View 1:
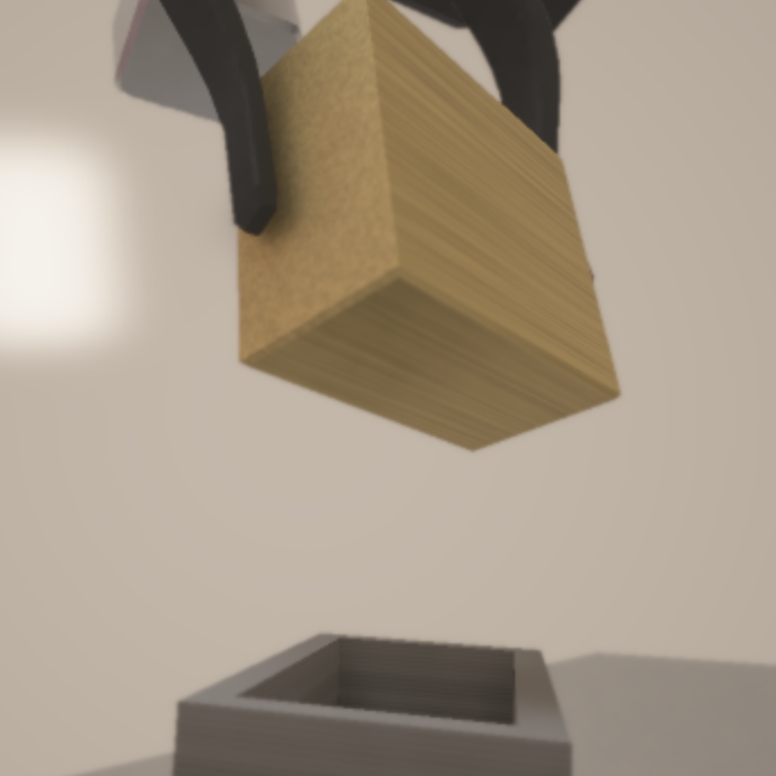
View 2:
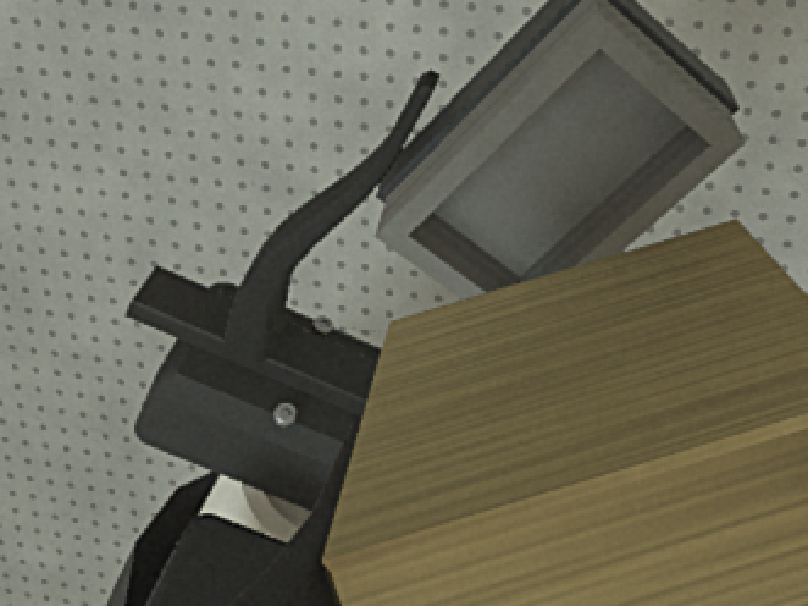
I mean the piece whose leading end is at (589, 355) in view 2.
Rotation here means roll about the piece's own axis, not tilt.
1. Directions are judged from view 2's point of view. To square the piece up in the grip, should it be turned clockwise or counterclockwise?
Clockwise
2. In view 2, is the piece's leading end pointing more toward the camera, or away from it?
Away
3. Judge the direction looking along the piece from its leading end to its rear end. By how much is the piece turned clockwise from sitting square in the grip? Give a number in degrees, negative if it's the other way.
15.2
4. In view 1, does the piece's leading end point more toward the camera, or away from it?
Toward
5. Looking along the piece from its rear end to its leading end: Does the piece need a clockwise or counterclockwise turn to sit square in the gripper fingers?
Clockwise
